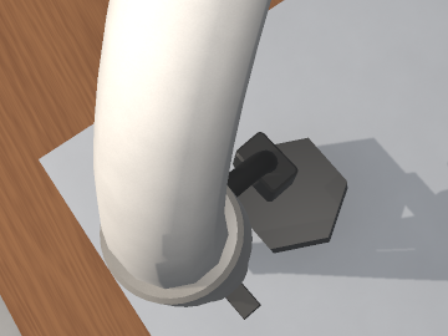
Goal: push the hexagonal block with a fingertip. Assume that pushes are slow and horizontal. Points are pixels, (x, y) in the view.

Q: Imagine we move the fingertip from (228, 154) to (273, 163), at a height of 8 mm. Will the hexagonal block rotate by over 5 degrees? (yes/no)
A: yes
